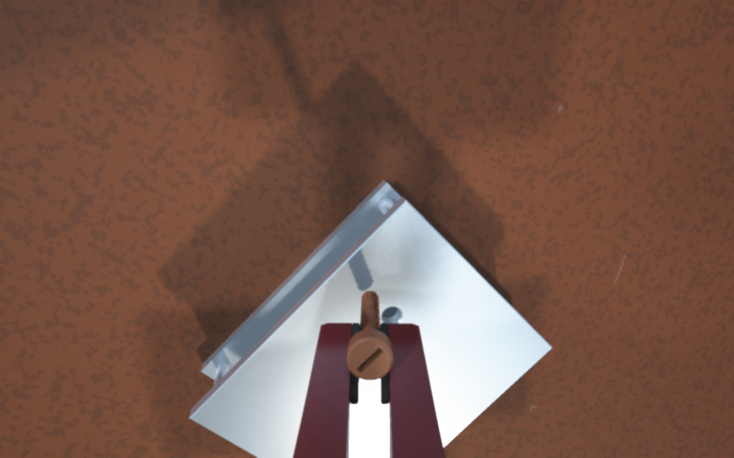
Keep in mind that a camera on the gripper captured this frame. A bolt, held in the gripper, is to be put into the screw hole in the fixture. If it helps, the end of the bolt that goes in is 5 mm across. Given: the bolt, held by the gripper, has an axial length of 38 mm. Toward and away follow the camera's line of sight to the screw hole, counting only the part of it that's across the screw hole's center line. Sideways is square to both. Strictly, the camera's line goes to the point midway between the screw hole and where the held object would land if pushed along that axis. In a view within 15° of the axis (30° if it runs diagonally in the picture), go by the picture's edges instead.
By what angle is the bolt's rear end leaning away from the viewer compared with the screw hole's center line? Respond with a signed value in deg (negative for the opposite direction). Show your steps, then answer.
Tip at (370, 298)
30 mm back along its center line: (370, 344)
If it were straight, that would be at (397, 359)
The difference has a component of 23.6 px toward the viewer
At about 3.77 px/mm, that's 23.6 / 3.77 = 6.3 mm
Its rear end leans asin(6.3 / 30) = 12° that way, so its tip points away from the viewer
Final answer: -12
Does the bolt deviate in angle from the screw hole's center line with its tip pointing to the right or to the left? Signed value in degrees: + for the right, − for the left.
+7
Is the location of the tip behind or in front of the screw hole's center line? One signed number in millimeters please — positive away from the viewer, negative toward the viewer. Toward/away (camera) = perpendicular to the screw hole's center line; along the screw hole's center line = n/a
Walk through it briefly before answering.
Tip at (370, 298), screw hole at (391, 316)
Gap along the axis ≈ 2.5 mm
Pushed straight in, it lands at (368, 294)
Its miss has a component of 29.6 px toward the viewer
Scale that way ≈ 2.95 px/mm
Offset = 29.6 / 2.95 = 10.0 mm
Final answer: -10.0
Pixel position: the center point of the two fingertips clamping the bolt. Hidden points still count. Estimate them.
(370, 326)
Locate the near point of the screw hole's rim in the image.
(388, 308)
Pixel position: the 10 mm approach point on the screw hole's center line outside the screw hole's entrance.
(400, 334)
